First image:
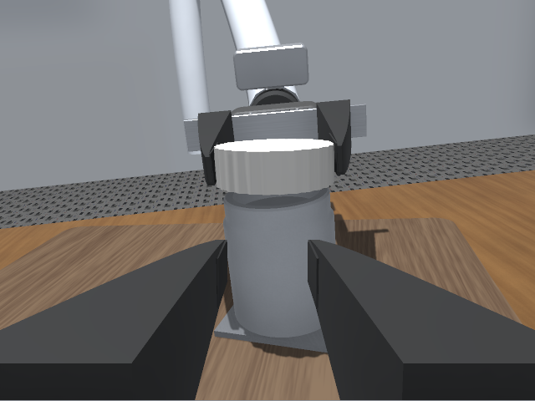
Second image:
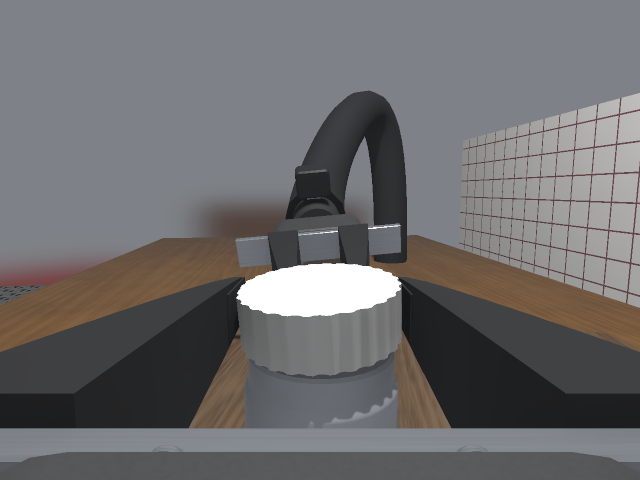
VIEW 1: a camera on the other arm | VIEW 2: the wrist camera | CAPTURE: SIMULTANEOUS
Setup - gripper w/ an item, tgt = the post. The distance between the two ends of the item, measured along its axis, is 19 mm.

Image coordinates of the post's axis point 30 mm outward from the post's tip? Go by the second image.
[321, 268]

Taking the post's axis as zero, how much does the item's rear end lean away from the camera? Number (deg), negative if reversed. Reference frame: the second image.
-5

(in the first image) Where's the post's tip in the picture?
[276, 191]

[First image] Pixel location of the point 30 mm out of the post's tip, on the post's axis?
[270, 133]

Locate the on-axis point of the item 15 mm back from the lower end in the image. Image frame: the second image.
[319, 295]

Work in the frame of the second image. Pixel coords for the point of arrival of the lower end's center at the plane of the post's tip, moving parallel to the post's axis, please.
[321, 346]

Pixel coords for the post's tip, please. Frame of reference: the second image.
[321, 346]

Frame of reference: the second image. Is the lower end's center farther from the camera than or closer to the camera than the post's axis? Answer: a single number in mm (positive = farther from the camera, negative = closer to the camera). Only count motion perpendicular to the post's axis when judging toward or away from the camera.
0

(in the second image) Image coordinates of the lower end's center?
[321, 333]

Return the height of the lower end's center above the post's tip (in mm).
5 mm

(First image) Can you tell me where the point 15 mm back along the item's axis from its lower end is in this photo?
[274, 152]

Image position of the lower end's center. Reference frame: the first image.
[275, 182]

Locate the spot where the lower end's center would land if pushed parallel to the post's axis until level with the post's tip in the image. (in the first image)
[275, 191]

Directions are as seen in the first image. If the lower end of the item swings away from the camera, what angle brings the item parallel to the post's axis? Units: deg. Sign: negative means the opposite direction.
4
